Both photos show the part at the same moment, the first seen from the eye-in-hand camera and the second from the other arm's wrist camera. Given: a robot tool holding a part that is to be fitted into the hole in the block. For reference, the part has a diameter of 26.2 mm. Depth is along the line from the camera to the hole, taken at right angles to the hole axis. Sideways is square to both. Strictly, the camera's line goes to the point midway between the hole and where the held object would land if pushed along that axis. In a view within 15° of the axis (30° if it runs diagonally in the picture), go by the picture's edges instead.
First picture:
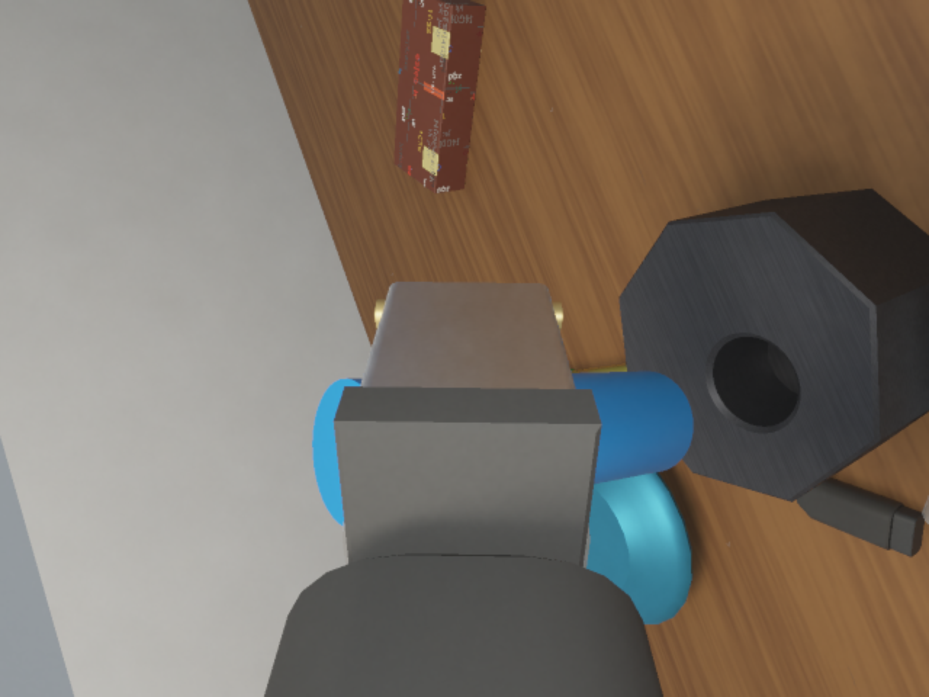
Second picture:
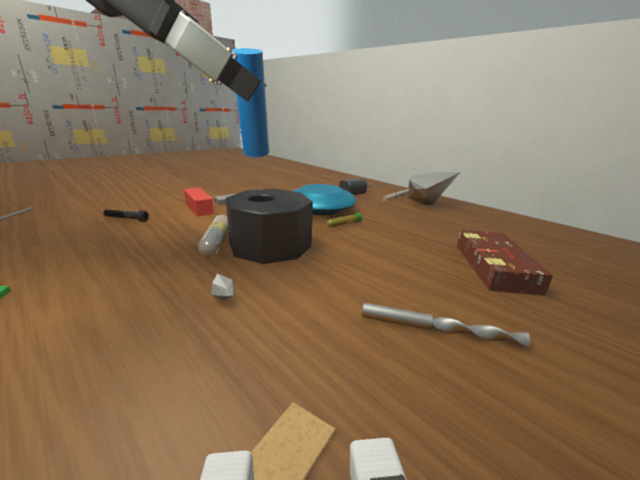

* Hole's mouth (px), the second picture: (261, 197)

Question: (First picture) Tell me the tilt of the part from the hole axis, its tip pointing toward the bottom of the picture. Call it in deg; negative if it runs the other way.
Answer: 10

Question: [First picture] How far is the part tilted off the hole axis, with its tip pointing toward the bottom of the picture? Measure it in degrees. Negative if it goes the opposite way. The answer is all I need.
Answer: 10
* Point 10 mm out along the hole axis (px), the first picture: (729, 392)
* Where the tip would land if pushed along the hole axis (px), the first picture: (760, 371)
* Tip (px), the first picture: (648, 421)
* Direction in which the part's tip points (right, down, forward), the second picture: [-0.04, 0.77, 0.64]
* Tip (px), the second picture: (256, 151)
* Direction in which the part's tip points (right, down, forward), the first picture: [0.78, 0.01, 0.63]

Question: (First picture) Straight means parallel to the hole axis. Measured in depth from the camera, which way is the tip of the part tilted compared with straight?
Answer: Away from the camera
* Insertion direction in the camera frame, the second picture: [-0.04, 0.92, 0.40]
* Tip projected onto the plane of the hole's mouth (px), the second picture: (258, 199)
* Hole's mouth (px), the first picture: (749, 383)

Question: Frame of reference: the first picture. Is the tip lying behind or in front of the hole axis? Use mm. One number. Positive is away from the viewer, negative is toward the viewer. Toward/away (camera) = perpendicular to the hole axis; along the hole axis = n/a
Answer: -5.6

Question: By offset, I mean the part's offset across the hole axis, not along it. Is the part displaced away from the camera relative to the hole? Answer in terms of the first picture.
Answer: No
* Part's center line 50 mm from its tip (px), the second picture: (251, 99)
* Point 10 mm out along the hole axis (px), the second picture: (260, 188)
